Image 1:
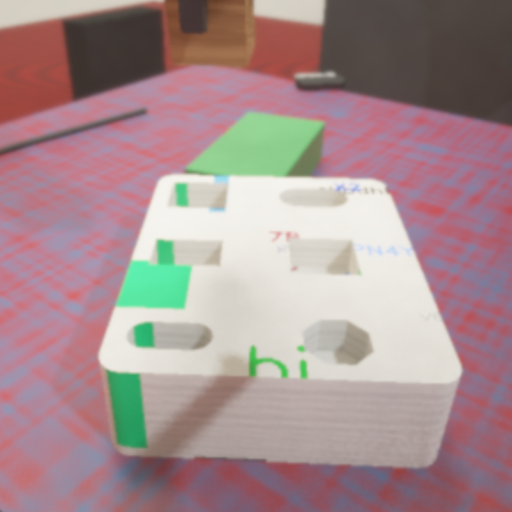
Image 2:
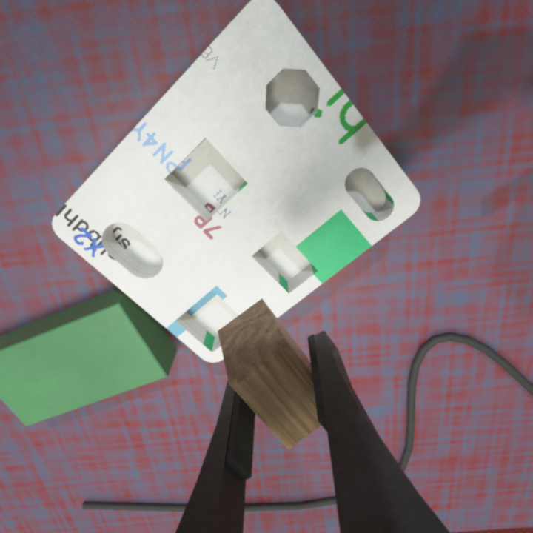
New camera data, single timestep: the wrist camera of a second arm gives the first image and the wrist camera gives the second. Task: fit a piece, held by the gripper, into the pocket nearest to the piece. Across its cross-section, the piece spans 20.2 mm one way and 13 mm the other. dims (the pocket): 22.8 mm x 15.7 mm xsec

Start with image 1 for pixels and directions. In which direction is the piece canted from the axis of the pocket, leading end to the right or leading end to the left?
Right
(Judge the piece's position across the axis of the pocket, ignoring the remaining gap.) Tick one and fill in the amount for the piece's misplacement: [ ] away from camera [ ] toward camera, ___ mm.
Away from camera, 1 mm
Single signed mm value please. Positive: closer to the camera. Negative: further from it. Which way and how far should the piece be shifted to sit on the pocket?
1
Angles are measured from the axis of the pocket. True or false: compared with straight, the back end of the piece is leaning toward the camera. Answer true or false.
true
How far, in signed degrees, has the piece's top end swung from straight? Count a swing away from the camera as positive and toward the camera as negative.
-14°
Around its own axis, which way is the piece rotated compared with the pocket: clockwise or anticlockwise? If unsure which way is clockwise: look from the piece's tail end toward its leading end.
Clockwise
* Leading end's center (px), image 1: (214, 55)
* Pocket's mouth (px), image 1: (186, 251)
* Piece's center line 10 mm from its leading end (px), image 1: (211, 19)
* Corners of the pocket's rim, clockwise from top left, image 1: (155, 238), (223, 240), (220, 266), (148, 264)
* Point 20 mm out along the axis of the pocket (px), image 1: (184, 196)
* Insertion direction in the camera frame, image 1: [0.00, 0.85, 0.53]
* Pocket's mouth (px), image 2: (285, 263)
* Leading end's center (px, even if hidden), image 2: (262, 342)
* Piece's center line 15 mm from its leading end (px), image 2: (277, 374)
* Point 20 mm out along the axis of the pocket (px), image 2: (287, 286)
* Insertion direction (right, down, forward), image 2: [0.01, -0.41, 0.91]
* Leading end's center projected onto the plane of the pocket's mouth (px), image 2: (265, 249)
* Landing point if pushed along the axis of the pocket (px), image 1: (216, 249)
